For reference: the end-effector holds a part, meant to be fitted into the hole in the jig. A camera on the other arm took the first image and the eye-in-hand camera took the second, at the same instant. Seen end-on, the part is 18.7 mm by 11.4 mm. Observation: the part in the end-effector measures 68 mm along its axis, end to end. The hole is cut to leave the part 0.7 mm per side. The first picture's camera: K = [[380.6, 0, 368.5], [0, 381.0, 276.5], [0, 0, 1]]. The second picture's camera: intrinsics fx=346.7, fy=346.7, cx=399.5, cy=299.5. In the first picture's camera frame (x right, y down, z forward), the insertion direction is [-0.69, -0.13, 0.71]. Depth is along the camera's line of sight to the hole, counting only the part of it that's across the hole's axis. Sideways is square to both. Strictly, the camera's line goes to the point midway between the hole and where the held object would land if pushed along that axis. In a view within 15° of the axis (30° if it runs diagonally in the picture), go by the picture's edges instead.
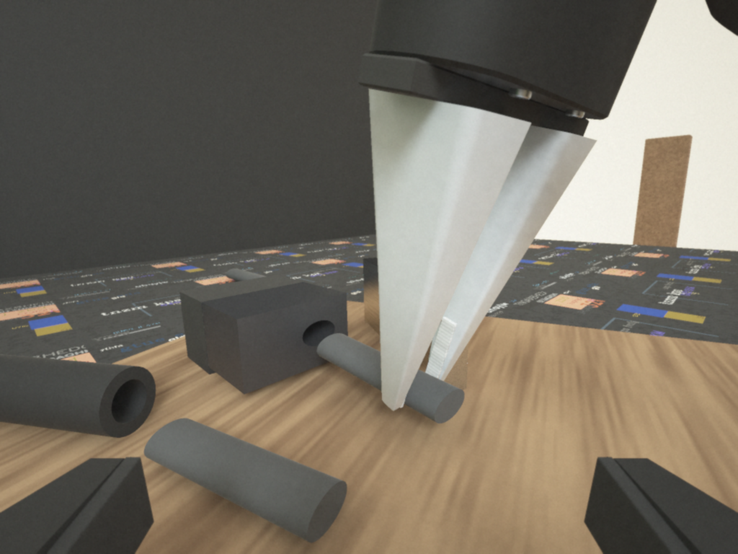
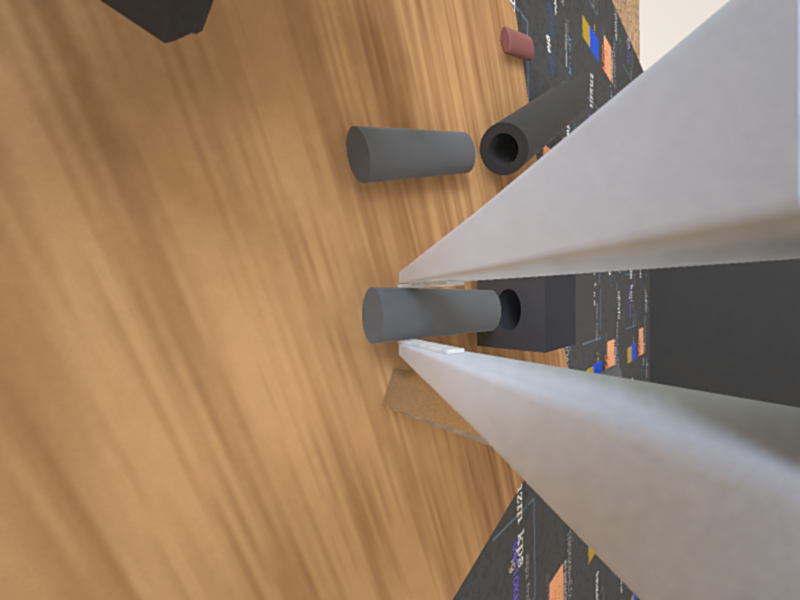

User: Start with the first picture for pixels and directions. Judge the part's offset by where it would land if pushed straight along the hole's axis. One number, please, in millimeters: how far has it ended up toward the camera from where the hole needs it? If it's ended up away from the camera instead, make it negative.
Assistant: -2.1 mm
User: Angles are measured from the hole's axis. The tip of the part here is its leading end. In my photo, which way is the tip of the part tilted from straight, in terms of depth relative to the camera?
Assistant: Toward the camera
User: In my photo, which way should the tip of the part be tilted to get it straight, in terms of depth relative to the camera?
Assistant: Away from the camera
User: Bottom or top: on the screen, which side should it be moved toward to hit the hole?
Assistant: top
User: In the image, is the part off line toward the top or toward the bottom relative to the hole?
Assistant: Toward the bottom
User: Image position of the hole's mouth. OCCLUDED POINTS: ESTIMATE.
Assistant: (319, 333)
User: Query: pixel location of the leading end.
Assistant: (332, 345)
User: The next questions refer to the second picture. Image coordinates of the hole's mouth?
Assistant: (508, 309)
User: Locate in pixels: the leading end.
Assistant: (490, 310)
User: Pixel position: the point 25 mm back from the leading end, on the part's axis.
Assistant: (455, 311)
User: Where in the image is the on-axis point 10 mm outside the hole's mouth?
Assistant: (497, 310)
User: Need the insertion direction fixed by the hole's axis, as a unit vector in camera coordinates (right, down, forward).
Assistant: [0.70, 0.00, 0.71]
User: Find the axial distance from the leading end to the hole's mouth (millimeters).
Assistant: 10.3
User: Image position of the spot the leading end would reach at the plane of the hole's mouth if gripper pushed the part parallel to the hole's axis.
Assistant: (501, 309)
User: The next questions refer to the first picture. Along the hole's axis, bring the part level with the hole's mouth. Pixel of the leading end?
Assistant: (319, 339)
